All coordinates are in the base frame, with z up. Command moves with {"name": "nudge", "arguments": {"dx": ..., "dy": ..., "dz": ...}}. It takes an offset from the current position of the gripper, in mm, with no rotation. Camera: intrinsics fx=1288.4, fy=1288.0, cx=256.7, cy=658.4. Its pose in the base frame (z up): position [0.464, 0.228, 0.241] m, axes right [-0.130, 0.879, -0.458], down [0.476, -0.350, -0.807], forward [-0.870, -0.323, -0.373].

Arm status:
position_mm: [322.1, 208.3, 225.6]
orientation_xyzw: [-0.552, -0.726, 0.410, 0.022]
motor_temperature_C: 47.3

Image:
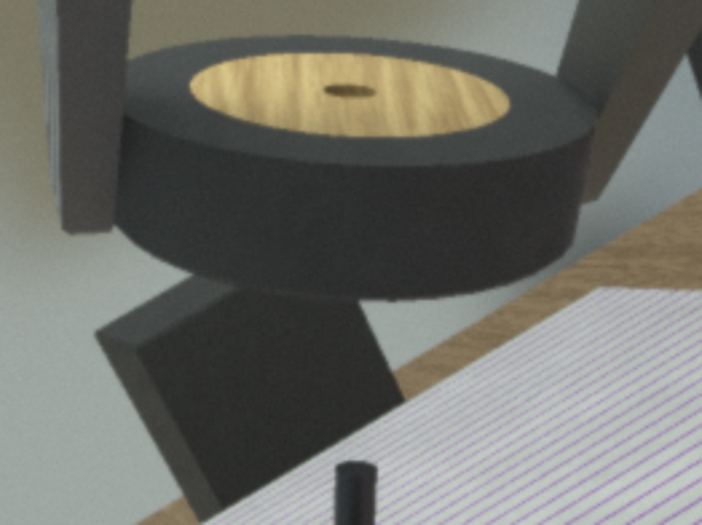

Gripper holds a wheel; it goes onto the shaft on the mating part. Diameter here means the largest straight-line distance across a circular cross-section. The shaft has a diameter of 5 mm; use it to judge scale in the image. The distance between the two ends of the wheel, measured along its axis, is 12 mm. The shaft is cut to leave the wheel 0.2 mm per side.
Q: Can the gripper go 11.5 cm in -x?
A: {"name": "nudge", "arguments": {"dx": -115.0, "dy": 0.0, "dz": 0.0}}
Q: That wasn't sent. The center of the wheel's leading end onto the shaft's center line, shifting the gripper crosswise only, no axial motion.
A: {"name": "nudge", "arguments": {"dx": -2.1, "dy": 2.2, "dz": -1.1}}
